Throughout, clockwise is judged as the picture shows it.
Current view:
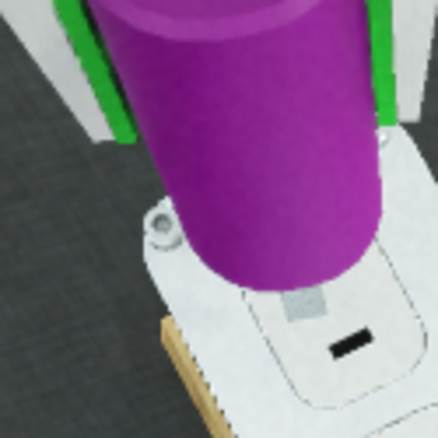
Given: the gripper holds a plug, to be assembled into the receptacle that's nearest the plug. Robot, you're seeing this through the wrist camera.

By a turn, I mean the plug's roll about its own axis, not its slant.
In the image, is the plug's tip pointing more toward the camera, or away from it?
Away

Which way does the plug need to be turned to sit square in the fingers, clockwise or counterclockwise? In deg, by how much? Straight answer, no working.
Clockwise, 6°
